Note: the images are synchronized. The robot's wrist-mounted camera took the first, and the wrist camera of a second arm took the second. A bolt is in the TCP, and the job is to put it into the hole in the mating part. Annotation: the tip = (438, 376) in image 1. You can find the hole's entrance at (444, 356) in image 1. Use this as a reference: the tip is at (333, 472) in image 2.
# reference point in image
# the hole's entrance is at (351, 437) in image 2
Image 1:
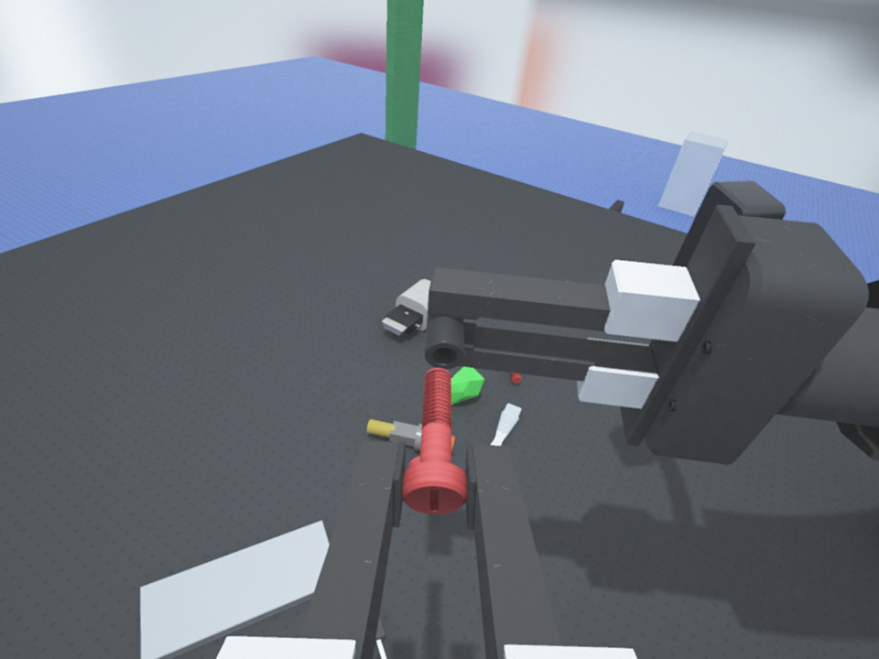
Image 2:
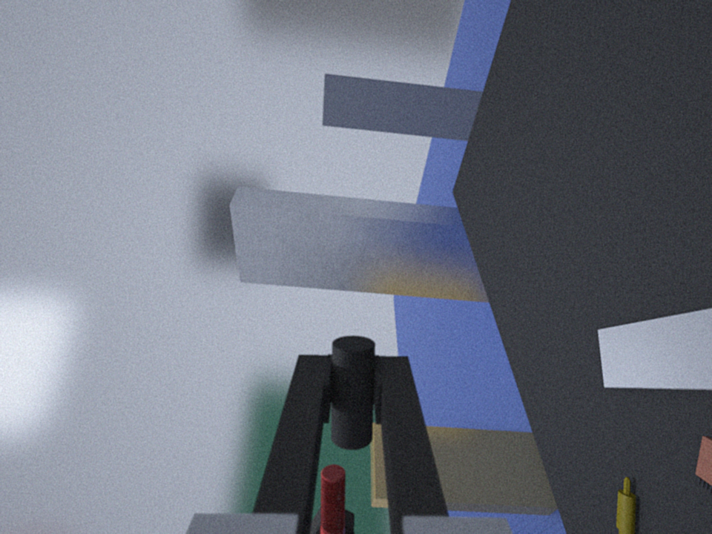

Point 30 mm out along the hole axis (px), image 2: (350, 507)
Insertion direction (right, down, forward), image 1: [0.02, -0.69, 0.73]
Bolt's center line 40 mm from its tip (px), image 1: (435, 477)
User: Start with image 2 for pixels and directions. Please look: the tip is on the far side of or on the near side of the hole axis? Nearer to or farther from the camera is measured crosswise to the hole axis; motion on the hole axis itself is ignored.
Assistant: Far side
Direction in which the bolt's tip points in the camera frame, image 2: [0.02, -0.98, -0.17]
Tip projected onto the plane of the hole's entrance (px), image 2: (333, 433)
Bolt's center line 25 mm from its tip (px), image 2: (332, 527)
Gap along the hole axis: 17 mm
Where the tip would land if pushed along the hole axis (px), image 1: (439, 343)
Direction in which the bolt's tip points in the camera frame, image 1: [0.02, -0.69, 0.73]
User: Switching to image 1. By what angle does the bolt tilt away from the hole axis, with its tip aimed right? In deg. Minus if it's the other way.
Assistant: 0
